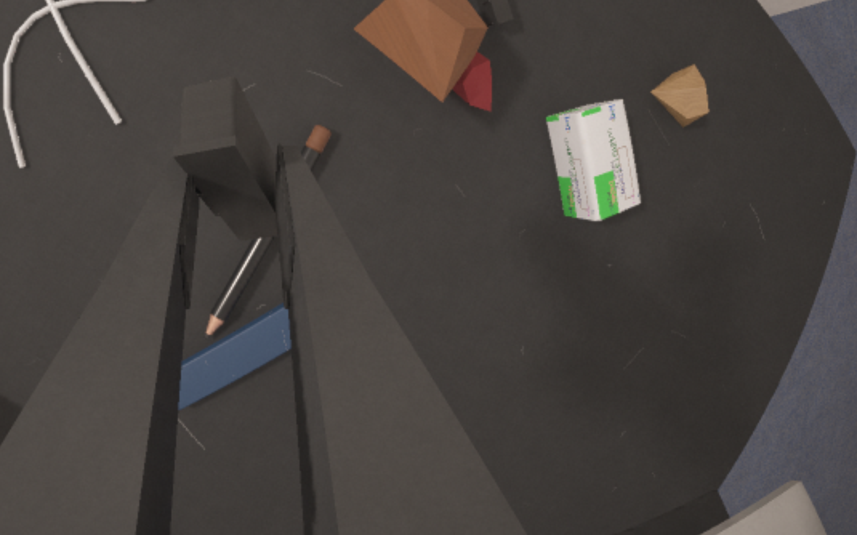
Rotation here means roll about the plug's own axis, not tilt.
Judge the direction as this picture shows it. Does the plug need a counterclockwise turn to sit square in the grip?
No
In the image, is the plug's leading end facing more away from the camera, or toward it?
Away
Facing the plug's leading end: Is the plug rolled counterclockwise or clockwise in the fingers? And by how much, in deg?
18° clockwise
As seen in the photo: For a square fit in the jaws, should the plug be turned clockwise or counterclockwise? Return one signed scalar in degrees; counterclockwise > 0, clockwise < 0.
-18
